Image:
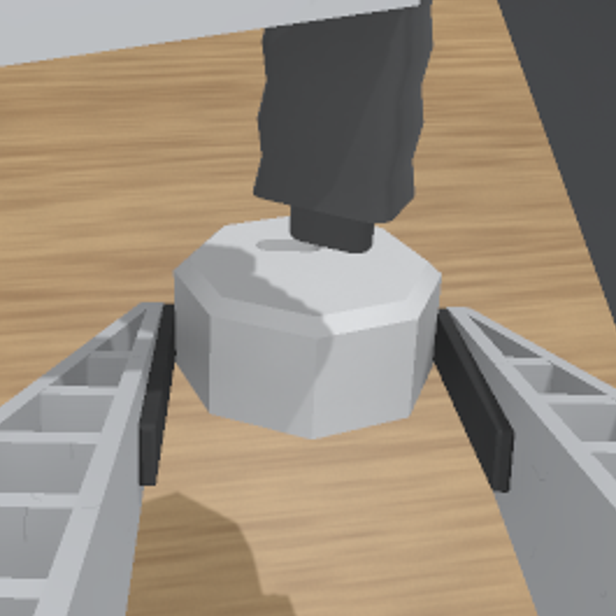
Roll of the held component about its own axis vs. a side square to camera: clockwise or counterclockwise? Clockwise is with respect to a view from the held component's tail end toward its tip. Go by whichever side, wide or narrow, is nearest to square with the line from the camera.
clockwise
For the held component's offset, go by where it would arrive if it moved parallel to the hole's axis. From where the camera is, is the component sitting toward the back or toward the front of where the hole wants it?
front
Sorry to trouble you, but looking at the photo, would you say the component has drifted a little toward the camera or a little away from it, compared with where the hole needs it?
toward
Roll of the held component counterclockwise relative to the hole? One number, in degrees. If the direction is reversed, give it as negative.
-25.9
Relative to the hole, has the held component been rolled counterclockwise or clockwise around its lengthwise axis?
clockwise
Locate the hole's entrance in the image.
x=289, y=245
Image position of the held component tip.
x=329, y=241
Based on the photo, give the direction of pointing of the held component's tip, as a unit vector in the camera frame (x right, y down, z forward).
[-0.05, 0.93, 0.36]
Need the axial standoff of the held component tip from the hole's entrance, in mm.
14.5
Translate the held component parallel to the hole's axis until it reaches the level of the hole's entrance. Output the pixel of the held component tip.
x=323, y=362
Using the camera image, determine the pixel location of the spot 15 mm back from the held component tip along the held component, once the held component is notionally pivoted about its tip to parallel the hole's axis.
x=337, y=101
